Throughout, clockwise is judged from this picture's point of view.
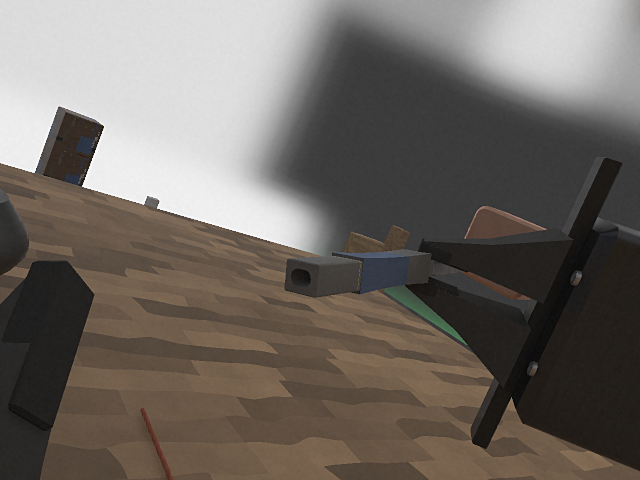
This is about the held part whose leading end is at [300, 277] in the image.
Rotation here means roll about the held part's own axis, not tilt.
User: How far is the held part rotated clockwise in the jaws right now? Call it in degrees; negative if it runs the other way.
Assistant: -16
